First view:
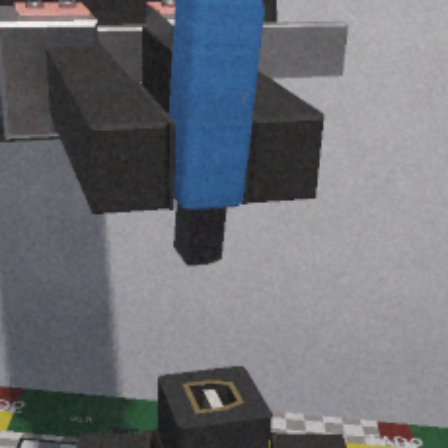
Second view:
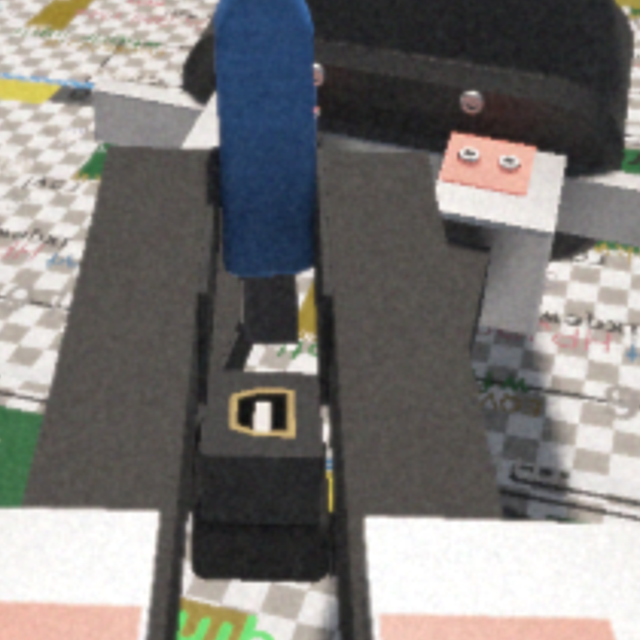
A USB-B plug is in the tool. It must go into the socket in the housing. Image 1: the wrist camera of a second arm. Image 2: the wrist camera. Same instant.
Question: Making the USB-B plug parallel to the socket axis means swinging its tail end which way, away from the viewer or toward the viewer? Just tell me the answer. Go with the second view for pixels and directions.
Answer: toward
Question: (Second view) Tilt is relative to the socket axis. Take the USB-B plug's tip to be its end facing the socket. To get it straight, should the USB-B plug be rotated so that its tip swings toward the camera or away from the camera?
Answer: Away from the camera
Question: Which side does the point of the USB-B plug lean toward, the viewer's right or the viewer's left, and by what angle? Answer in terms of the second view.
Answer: The viewer's right, 2°
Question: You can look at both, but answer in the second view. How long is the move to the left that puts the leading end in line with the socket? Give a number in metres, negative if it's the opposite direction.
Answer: 0.0007
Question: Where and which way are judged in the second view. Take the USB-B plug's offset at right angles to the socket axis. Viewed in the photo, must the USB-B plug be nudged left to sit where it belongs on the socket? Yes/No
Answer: Yes
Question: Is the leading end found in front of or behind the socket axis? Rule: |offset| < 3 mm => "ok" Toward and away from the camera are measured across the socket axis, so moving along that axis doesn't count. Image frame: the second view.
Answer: in front
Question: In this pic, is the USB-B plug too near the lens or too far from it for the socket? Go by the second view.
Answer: Too near
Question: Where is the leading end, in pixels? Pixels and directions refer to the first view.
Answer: [198, 255]
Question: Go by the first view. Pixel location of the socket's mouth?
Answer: [213, 395]
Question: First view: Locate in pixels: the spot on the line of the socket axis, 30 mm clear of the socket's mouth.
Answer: [219, 251]
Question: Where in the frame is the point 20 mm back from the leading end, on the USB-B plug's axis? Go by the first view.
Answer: [206, 153]
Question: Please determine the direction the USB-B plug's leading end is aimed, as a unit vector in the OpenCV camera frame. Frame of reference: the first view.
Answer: [-0.07, 0.83, 0.55]
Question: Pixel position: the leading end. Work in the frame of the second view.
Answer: [268, 329]
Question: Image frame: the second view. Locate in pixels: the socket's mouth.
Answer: [262, 412]
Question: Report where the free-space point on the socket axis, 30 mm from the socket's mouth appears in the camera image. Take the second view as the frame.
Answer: [265, 246]
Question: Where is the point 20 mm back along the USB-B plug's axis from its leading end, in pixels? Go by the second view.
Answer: [266, 199]
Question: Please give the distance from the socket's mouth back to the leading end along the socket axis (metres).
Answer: 0.0242
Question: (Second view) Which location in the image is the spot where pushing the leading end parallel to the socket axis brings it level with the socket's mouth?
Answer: [265, 466]
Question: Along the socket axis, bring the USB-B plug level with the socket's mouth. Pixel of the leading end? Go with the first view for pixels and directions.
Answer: [195, 365]
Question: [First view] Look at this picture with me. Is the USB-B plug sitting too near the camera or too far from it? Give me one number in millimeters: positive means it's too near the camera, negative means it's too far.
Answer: -10.8 mm
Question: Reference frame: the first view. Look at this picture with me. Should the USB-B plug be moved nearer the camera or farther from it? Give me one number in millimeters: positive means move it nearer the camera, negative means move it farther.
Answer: +10.8 mm
